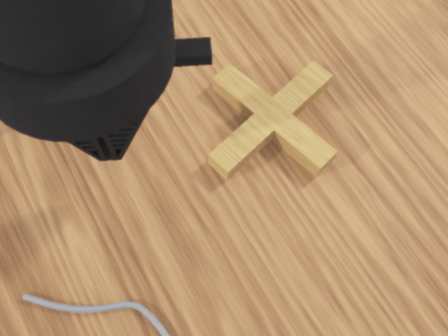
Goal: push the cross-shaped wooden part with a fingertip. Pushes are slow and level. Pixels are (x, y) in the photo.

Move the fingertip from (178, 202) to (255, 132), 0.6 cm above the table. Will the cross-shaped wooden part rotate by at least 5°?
No
